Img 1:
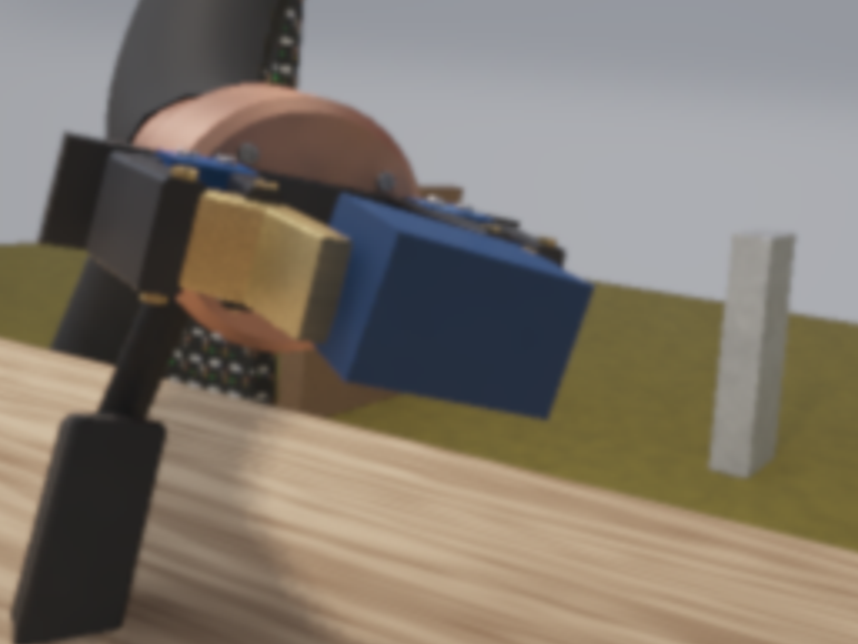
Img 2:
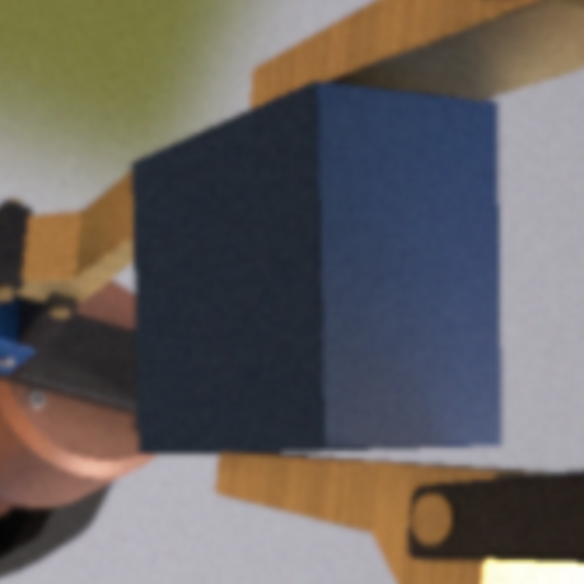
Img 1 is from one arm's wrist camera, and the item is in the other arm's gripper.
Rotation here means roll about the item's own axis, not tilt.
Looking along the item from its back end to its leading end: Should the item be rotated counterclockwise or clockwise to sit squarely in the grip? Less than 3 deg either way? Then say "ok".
Clockwise
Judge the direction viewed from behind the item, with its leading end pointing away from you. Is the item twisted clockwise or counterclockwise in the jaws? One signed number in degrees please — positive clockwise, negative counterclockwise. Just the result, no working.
-5.2
